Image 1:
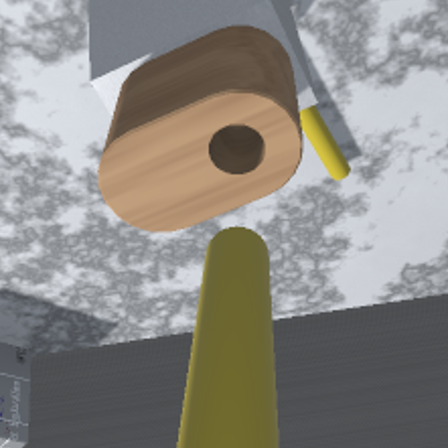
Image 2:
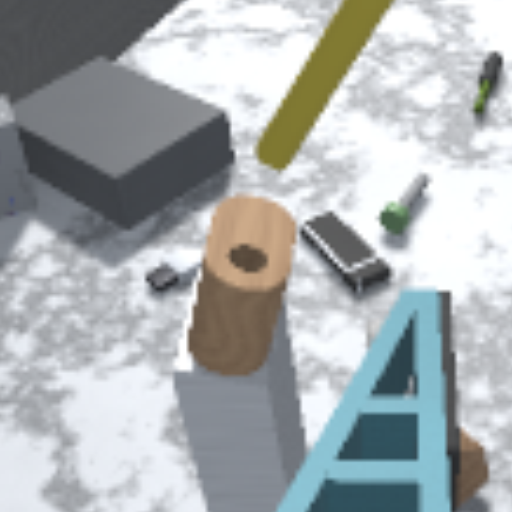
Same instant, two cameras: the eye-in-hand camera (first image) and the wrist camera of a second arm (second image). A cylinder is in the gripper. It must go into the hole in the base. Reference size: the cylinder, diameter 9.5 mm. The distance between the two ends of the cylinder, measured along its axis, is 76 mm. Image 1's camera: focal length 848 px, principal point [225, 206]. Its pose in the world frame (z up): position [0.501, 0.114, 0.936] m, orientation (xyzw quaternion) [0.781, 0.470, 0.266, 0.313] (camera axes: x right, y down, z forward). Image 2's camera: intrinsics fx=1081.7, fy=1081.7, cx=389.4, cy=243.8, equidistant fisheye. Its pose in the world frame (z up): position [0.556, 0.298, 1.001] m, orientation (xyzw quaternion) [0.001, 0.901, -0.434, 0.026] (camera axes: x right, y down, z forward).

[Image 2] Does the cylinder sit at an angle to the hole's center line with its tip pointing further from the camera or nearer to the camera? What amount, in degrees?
5° further

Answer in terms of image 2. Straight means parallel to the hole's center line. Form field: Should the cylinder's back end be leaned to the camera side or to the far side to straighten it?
The back end should be leaned 5° to the far side.

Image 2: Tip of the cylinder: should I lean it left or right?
Right.
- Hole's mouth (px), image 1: [237, 149]
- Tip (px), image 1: [237, 256]
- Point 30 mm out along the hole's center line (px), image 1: [237, 243]
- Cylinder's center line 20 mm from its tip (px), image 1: [234, 312]
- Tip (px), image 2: [272, 155]
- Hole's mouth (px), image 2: [248, 258]
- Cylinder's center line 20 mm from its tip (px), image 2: [307, 97]
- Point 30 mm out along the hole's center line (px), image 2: [270, 166]
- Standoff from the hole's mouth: 33.2 mm
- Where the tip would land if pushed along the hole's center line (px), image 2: [247, 258]
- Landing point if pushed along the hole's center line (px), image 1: [237, 150]
